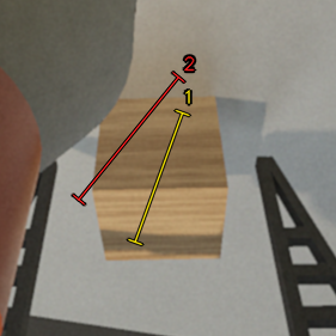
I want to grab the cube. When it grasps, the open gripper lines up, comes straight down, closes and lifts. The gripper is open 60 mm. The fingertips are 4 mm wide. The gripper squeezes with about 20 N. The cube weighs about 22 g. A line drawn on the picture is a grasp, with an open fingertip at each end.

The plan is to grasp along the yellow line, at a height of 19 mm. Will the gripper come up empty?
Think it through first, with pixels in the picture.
Open fingertips: [135, 242] and [182, 113]
Way in: clear.
The fingers overlap it by 14 mm from their tips.
Width at the pads: 34 mm
Once gripped, the pads press on it about 15° from head-on.
Weight: about 22 g
Center of mass: [160, 177], 2 mm horizontally from the middle of where it's gripped
The pads can hold that.
Answer: No
